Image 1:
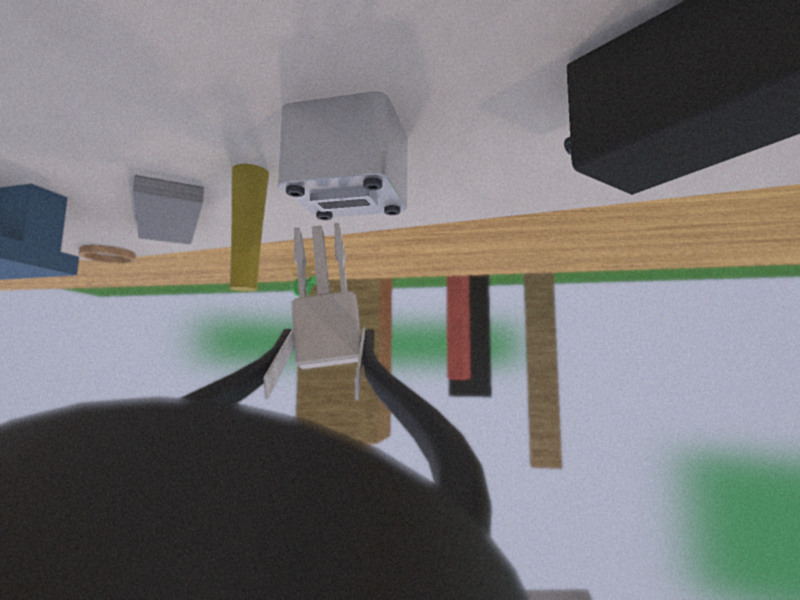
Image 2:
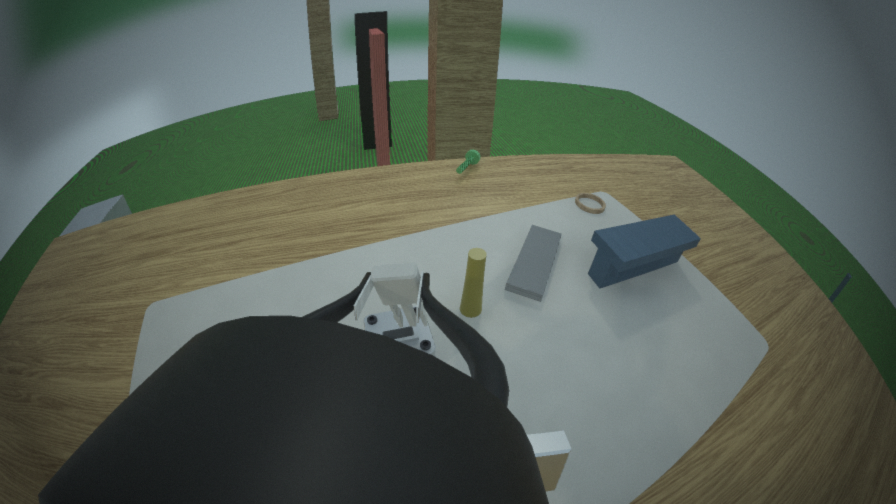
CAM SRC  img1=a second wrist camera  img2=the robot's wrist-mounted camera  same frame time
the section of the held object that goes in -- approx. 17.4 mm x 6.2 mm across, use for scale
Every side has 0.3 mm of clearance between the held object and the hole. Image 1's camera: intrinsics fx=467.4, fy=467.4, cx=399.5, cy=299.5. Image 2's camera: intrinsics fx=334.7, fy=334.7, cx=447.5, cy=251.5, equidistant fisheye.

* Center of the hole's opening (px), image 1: [344, 204]
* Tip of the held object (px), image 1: [317, 229]
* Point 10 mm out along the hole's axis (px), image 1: [343, 231]
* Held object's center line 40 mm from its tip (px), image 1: [328, 339]
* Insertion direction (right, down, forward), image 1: [0.01, -0.99, 0.16]
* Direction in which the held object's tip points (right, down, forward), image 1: [-0.13, -0.95, 0.29]
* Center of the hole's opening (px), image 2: [398, 333]
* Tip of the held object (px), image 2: [413, 322]
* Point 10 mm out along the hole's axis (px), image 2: [396, 323]
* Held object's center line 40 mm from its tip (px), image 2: [397, 280]
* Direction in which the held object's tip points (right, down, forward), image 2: [0.11, 0.65, 0.76]
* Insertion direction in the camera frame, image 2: [-0.03, 0.75, 0.66]
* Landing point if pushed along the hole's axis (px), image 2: [414, 330]
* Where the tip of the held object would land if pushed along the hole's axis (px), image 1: [318, 205]

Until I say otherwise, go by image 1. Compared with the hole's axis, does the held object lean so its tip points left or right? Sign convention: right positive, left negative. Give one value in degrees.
-7

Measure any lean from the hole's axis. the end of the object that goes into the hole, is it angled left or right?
left

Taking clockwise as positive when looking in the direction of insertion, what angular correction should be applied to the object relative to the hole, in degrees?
-15°

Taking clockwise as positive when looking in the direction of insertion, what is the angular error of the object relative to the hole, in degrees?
15°

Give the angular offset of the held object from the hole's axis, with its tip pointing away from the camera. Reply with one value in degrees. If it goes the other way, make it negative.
9

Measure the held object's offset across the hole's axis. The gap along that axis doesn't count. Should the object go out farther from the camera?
No

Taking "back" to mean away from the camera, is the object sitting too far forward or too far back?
too far back

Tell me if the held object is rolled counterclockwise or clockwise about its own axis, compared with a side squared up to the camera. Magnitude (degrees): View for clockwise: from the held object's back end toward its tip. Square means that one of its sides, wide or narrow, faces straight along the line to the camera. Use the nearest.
Counterclockwise, 6°

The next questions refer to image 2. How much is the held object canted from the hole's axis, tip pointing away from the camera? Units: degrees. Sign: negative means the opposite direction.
7

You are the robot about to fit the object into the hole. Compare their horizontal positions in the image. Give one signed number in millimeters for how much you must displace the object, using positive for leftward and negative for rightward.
+9.4 mm
